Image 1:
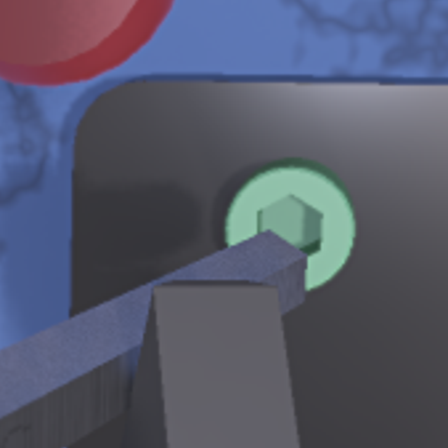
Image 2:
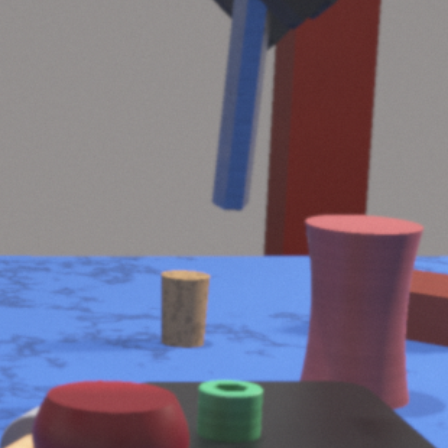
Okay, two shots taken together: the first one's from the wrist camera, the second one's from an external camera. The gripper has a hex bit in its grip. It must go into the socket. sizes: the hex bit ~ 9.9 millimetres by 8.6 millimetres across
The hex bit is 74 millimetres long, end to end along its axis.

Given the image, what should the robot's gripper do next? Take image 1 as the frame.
Tilt the hex bit's tail end 14.7° right, pivoting on its tip. Move the hex bit 0.0029 m toward the bottom of the picture. Then guide it straight in.
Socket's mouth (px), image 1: (289, 230)
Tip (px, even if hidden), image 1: (268, 273)
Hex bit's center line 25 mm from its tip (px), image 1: (186, 317)
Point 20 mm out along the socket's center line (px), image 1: (282, 254)
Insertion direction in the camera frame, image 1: [0.25, -0.22, 0.94]
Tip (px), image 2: (230, 204)
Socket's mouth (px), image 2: (230, 387)
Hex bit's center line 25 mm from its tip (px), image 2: (240, 114)
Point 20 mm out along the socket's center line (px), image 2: (234, 314)
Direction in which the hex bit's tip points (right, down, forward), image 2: [-0.11, 0.87, 0.49]
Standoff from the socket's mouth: 0.0494 m
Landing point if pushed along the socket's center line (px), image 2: (220, 387)
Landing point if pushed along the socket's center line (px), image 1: (288, 209)
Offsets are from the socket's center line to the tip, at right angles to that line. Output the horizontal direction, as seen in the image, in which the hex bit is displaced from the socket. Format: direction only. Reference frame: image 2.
left
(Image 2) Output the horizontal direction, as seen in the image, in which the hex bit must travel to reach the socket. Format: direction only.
right
